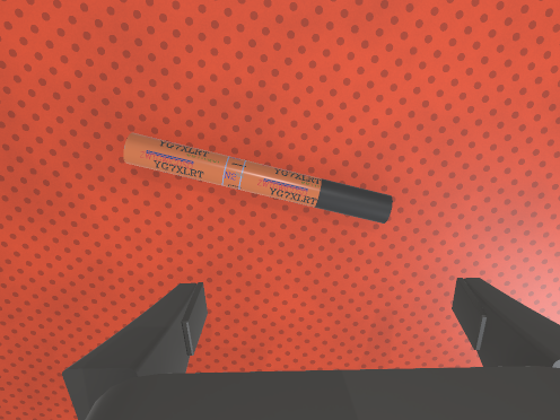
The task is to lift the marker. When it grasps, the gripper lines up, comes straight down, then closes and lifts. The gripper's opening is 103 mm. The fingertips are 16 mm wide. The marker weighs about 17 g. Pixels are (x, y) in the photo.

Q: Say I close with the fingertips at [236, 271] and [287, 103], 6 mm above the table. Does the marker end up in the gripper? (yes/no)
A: yes
